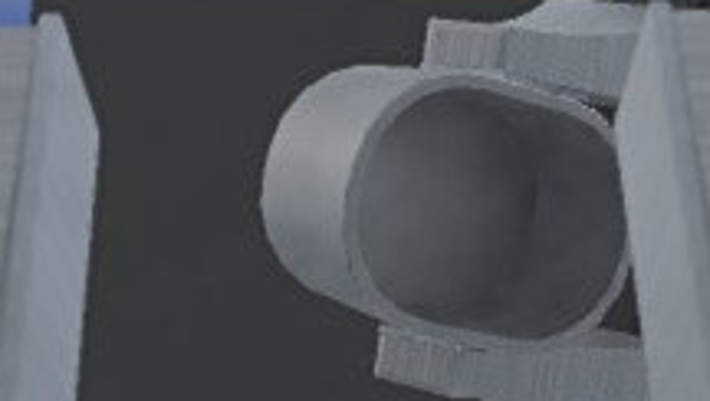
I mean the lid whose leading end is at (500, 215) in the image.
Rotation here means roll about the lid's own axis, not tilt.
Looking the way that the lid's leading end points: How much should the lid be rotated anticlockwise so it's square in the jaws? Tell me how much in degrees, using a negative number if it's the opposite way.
-5
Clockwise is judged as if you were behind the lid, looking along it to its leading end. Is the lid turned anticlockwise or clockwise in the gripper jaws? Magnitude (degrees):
5 degrees anticlockwise
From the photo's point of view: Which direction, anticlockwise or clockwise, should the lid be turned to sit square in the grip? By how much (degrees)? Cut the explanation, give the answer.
5 degrees anticlockwise
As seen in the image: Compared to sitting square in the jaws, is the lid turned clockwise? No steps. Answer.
Yes
